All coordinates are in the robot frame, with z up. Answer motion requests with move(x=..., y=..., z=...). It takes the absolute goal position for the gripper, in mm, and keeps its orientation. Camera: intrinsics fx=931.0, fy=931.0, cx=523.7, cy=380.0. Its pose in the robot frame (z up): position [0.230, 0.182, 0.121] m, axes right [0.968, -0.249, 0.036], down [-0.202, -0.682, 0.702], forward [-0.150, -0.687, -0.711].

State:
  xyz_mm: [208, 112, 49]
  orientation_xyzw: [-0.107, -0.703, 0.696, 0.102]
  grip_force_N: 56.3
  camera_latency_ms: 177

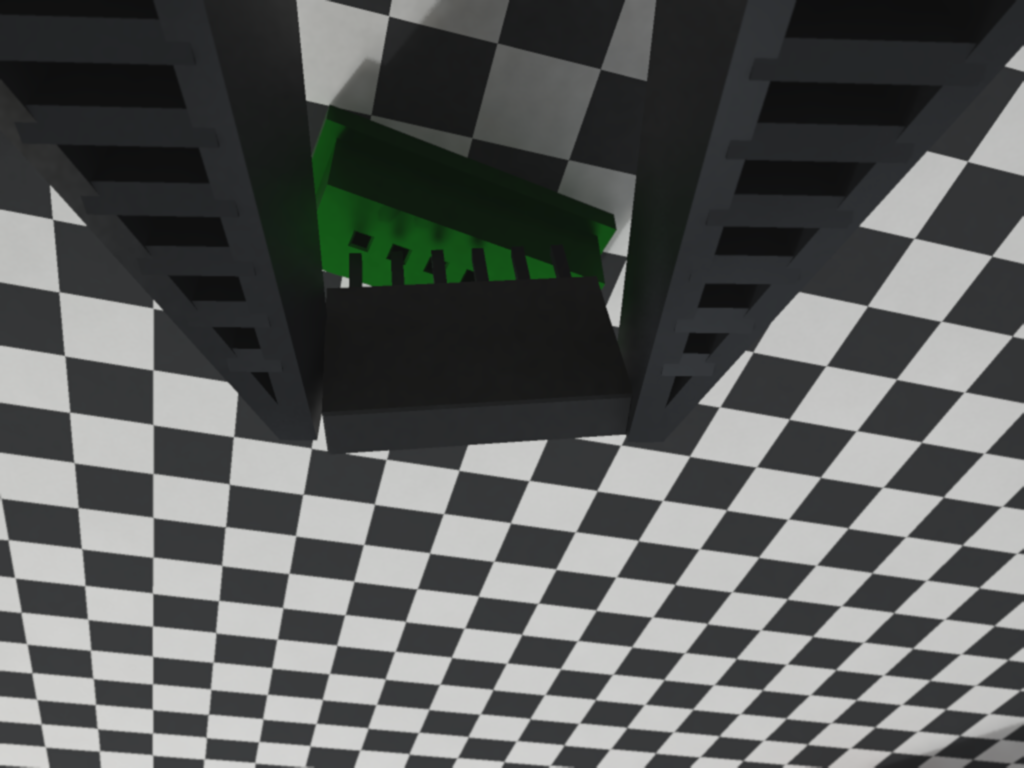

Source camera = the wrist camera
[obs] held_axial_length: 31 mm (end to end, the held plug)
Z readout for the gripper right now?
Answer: 49
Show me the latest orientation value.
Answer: [-0.107, -0.703, 0.696, 0.102]
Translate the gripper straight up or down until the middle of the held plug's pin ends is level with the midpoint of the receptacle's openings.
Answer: move(x=208, y=112, z=48)
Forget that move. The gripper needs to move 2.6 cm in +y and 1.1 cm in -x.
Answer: move(x=197, y=138, z=49)
